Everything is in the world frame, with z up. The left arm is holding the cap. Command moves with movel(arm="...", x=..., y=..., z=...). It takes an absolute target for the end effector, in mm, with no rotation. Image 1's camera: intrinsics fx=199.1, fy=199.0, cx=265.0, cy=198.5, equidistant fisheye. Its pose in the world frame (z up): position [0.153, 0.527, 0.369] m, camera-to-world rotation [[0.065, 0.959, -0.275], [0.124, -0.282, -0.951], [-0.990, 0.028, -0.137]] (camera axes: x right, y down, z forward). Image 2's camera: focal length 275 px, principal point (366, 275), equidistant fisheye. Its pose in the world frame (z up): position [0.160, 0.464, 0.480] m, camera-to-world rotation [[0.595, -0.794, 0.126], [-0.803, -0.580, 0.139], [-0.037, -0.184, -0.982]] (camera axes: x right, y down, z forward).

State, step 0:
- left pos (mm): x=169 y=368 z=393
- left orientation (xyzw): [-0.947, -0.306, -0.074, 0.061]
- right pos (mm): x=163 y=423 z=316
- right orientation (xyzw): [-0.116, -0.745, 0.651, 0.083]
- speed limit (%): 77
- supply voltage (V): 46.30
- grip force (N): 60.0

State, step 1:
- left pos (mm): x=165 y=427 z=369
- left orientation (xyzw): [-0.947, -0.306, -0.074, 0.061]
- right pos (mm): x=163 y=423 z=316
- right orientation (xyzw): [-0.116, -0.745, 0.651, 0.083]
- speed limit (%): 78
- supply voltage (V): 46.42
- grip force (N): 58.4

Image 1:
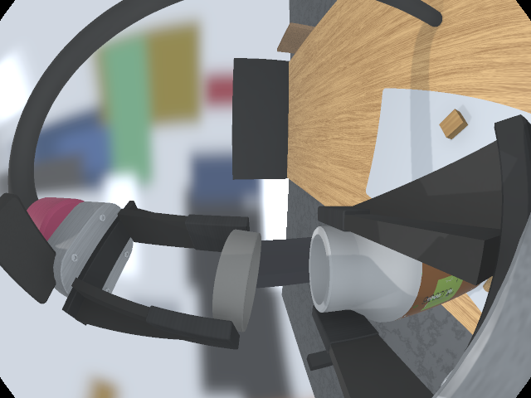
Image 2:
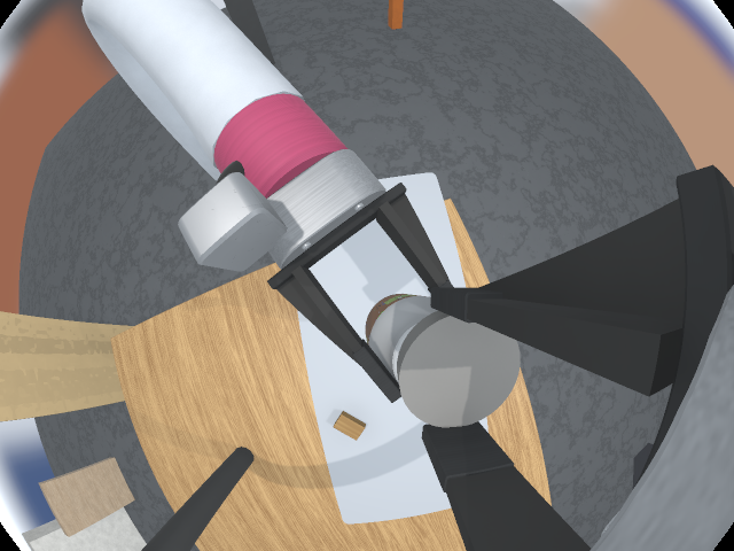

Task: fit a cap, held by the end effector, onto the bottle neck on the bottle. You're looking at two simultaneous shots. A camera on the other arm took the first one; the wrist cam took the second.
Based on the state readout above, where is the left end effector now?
x=165 y=427 z=369

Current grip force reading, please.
58.4 N
